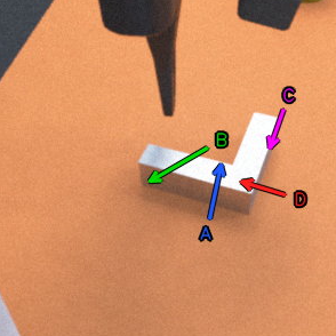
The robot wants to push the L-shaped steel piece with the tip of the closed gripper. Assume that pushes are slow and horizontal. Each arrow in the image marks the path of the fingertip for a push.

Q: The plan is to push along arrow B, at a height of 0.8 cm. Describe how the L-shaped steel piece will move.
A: It slides, and turns counterclockwise by about 25° (seen from above).
